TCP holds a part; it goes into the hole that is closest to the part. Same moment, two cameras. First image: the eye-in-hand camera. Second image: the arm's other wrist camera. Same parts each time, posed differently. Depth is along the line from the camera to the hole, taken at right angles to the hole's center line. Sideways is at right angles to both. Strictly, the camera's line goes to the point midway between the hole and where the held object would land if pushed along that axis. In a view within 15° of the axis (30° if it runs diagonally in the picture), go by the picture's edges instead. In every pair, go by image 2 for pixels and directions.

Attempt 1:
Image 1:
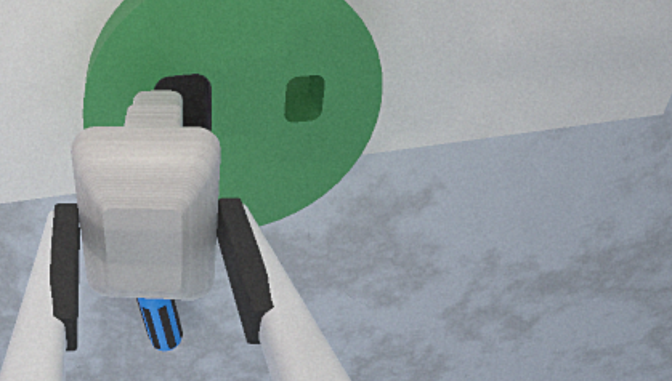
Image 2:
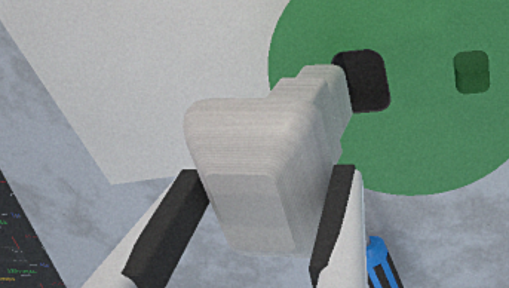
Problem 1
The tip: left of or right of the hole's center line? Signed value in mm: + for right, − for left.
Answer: -11.5

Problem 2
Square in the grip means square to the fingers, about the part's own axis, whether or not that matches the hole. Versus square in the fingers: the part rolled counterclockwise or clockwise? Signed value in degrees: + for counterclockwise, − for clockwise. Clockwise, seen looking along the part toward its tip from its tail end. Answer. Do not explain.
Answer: 2.8

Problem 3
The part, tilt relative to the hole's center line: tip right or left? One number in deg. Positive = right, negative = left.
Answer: 5.5

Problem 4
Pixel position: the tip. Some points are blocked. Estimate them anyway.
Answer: [328, 91]

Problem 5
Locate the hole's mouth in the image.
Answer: [361, 82]

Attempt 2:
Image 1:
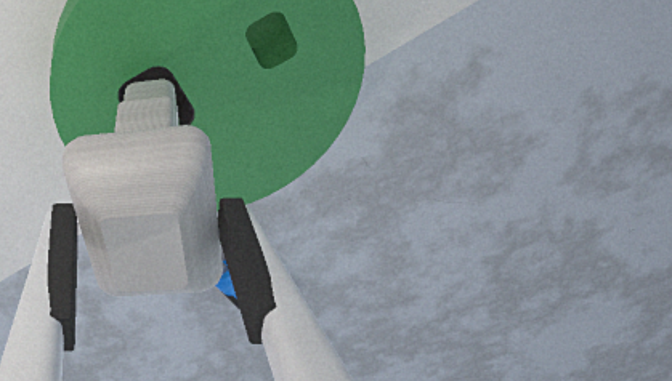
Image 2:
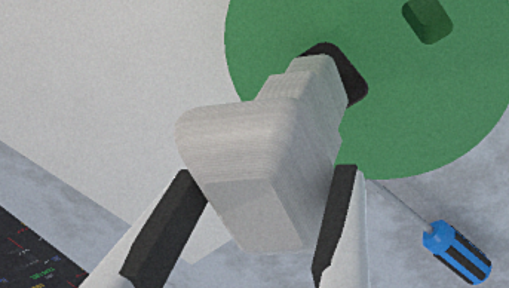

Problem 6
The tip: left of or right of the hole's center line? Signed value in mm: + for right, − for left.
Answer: -3.4

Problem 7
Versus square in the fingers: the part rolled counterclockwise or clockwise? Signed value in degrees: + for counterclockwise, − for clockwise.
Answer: 9.8

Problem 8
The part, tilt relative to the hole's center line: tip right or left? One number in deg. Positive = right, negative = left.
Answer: 5.3

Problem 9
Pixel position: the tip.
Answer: [320, 81]

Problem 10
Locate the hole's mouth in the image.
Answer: [330, 78]

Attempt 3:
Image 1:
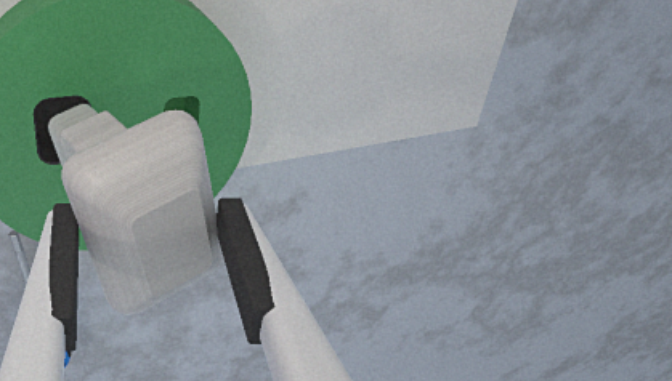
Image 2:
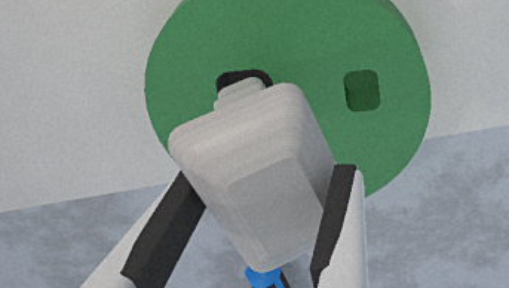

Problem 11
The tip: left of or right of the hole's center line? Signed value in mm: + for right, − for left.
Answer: 1.1

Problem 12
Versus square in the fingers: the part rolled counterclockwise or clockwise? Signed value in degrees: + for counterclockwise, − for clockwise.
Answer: 14.0

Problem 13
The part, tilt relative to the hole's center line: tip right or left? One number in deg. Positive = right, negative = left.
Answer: -11.7

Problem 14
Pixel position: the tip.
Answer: [250, 108]

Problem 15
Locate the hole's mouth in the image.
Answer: [249, 102]

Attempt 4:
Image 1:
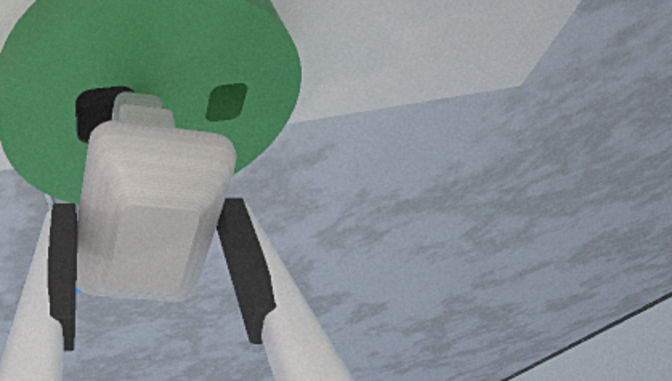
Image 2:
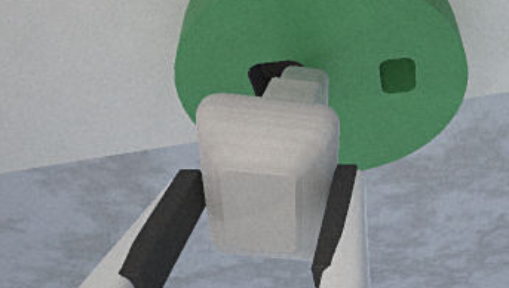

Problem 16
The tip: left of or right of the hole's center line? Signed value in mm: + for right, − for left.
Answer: 9.4

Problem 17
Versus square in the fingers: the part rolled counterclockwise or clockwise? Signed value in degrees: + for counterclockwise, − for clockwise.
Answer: -9.5

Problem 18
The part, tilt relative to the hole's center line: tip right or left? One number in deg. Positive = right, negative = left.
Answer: 11.2

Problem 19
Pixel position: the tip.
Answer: [306, 94]

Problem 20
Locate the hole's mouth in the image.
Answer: [282, 88]

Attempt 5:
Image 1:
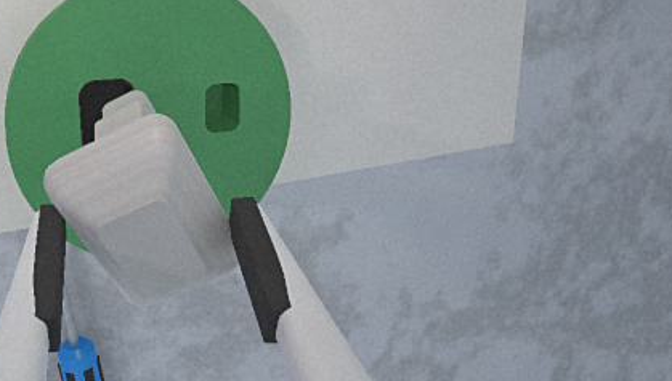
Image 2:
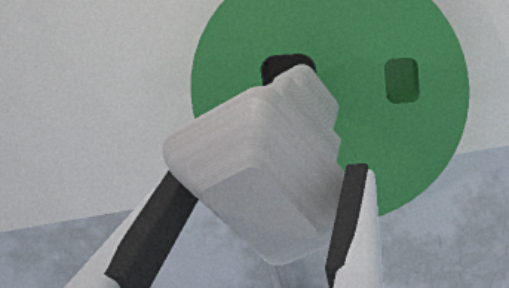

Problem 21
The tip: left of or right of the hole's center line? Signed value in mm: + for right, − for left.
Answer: 7.6

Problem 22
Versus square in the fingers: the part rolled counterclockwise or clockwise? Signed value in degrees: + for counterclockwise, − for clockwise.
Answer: 27.8

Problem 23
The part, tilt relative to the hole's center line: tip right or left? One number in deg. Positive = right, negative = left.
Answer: 8.1

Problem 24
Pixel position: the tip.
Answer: [307, 94]

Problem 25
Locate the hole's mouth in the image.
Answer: [291, 89]

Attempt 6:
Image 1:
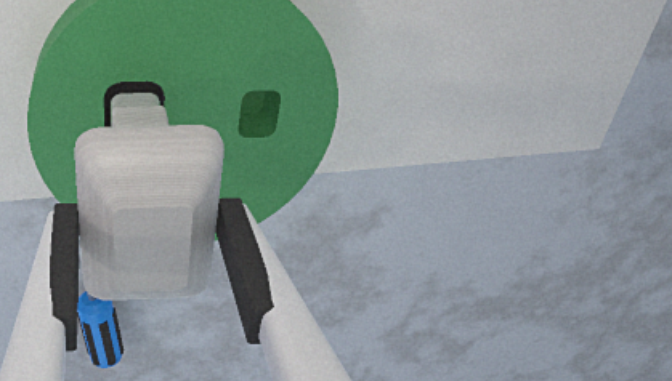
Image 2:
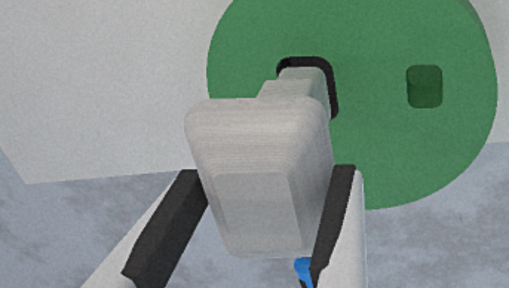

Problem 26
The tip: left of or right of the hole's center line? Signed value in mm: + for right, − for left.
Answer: 0.0

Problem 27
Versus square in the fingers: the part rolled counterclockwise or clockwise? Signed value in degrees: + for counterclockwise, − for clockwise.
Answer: 0.0

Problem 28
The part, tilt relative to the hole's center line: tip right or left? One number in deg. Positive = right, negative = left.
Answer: 0.0

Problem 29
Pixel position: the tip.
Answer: [306, 94]

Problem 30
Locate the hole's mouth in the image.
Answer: [308, 90]
